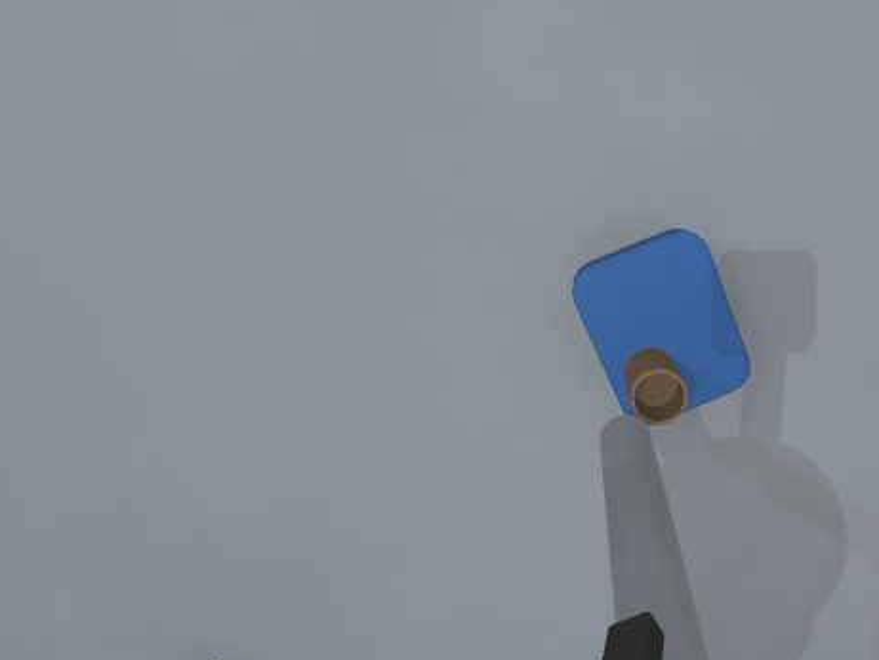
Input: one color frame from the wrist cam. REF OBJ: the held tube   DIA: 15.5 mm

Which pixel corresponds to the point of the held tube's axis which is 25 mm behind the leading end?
(631, 476)

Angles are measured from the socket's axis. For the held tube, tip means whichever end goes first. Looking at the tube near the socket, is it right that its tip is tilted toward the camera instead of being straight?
Yes

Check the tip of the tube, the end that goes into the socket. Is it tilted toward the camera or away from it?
Toward the camera

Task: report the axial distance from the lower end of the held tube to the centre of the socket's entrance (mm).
10.8 mm

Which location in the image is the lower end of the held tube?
(625, 438)

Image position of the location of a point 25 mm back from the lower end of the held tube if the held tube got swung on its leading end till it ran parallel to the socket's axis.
(630, 469)

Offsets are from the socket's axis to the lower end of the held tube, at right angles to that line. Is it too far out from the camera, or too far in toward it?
Too far out from the camera, 6.6 mm.

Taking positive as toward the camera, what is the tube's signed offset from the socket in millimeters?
-6.6 mm

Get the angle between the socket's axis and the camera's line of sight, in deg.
17°

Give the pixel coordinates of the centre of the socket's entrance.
(659, 397)

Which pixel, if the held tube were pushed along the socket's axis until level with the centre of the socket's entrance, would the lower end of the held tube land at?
(623, 427)

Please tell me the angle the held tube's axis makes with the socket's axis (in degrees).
4°
